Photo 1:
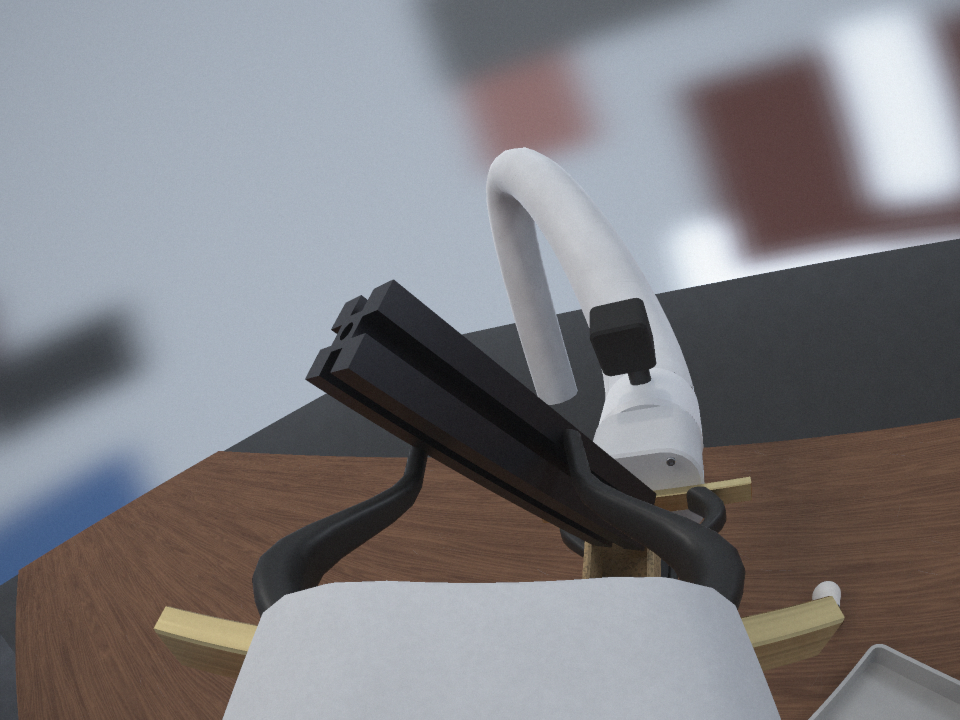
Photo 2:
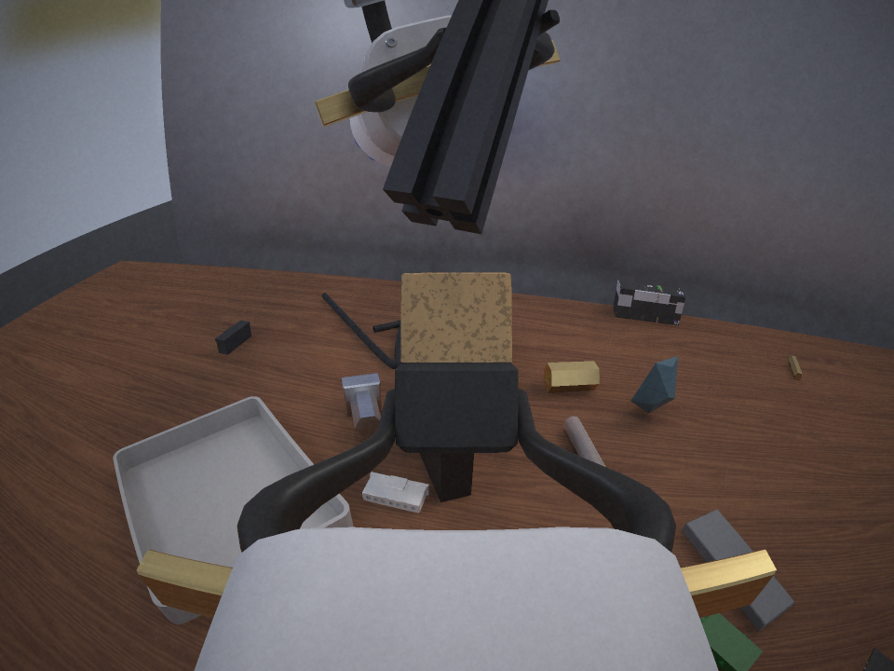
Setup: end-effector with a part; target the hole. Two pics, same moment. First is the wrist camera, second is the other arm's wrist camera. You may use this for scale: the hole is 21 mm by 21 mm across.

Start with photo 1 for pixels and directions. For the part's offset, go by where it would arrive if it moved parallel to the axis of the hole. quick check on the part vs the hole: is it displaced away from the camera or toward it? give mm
away from the camera, 8 mm
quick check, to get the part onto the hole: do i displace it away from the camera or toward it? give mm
toward the camera, 8 mm
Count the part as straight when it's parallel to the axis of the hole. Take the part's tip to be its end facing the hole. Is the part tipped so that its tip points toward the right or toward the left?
Its tip points toward the right.
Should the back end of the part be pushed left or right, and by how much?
Right, 16°
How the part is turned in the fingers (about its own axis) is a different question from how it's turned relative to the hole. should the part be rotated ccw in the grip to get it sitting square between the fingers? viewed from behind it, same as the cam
yes
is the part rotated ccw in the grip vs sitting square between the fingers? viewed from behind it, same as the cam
no
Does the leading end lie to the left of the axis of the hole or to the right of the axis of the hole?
right
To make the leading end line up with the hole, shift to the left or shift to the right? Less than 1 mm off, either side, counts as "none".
left
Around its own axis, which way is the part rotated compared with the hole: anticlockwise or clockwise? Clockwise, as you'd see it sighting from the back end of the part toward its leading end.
clockwise
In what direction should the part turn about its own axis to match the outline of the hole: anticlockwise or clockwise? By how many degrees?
anticlockwise, 15°
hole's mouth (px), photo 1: [617, 568]
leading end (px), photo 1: [624, 520]
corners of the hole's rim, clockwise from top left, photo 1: [591, 543], [646, 538], [646, 594], [587, 596]
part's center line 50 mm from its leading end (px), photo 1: [539, 464]
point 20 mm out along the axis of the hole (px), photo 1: [605, 549]
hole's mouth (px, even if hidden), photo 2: [456, 280]
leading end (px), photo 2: [434, 212]
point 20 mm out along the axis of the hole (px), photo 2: [456, 207]
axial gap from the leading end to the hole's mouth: 15 mm
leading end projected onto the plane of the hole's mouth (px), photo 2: [434, 273]
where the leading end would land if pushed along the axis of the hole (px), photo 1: [632, 536]
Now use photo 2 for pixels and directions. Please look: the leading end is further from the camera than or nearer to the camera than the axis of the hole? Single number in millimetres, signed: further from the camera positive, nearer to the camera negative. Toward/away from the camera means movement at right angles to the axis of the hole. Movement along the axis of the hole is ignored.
-12
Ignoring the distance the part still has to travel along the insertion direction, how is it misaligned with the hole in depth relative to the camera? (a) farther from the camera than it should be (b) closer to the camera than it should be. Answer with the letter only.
b
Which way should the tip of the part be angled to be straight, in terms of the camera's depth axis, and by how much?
Away from the camera, 3°
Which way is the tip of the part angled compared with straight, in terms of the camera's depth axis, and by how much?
Toward the camera, 3°
